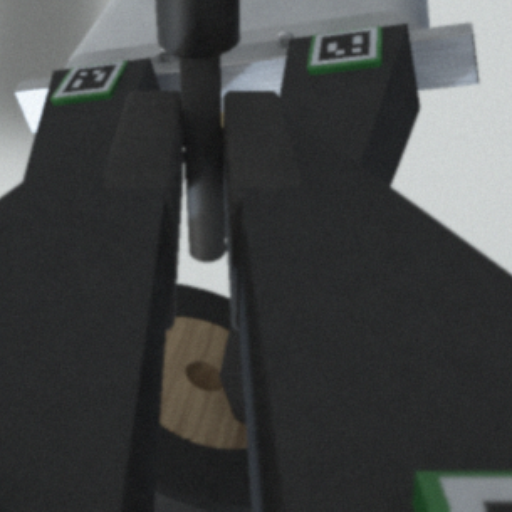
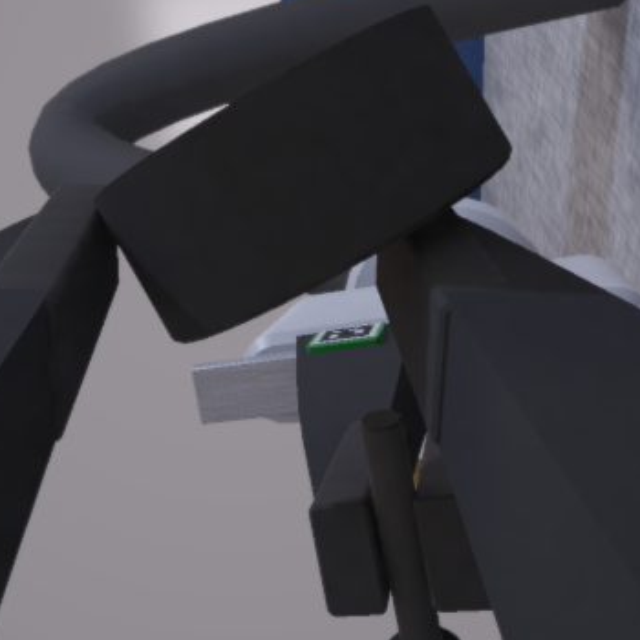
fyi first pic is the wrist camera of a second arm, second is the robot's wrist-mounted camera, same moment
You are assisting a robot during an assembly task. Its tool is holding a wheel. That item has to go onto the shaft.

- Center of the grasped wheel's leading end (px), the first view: (204, 376)
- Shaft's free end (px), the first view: (207, 252)
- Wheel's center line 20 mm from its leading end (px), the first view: (168, 464)
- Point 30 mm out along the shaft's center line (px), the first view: (213, 393)
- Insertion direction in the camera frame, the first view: [-0.04, -0.91, -0.41]
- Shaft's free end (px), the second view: (380, 418)
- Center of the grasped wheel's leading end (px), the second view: (340, 246)
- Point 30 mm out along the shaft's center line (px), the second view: (340, 204)
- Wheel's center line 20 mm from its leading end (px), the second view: (264, 115)
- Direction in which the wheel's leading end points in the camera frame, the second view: [0.50, 0.87, -0.02]
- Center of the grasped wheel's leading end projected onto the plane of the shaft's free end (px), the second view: (371, 412)
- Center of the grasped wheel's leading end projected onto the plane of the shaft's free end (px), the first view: (199, 260)

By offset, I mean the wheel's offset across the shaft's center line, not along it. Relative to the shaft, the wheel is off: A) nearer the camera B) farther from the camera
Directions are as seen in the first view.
A

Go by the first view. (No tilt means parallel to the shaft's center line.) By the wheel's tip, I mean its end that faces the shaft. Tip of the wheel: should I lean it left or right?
Left.

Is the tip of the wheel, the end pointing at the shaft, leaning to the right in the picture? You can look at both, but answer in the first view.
Yes

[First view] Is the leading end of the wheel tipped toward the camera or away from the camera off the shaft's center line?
Away

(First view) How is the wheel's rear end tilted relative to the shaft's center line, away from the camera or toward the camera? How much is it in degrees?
Toward, 5°
